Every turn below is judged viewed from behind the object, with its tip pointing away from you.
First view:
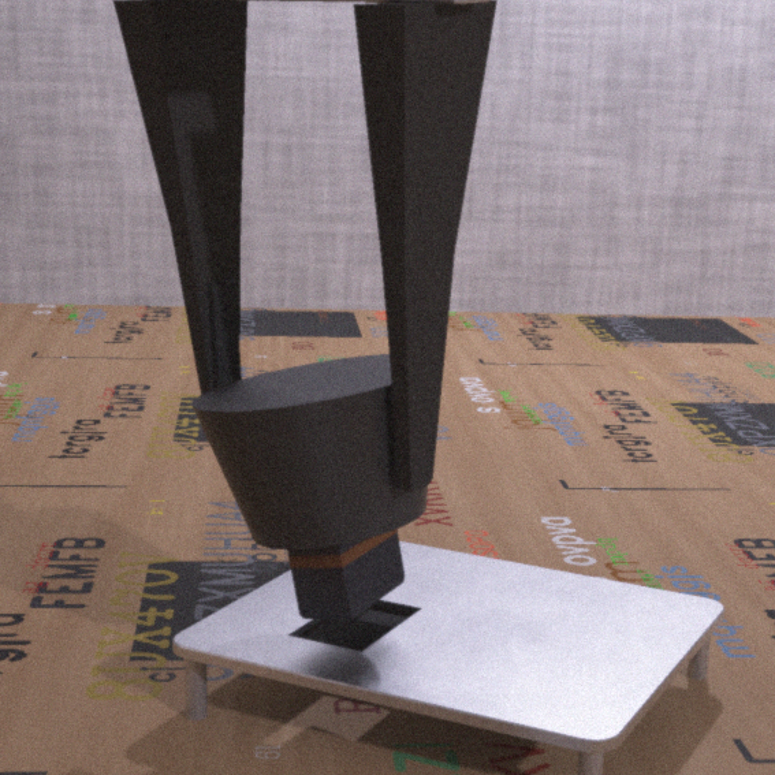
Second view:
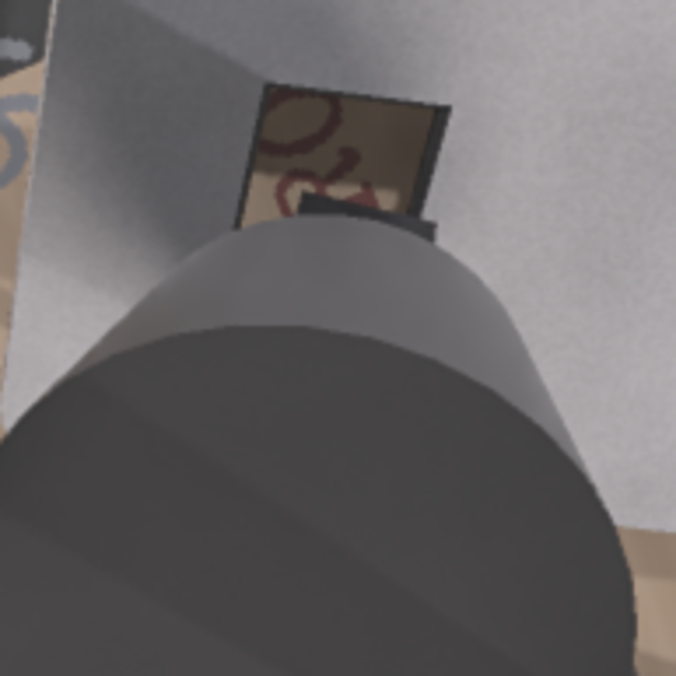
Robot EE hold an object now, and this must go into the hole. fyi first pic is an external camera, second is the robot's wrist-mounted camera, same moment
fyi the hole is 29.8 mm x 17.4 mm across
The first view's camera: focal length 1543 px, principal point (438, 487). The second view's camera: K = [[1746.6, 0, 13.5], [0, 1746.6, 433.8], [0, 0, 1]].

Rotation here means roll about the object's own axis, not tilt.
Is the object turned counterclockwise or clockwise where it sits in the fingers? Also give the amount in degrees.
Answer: 13° counterclockwise
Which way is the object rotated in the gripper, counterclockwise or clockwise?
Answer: Counterclockwise
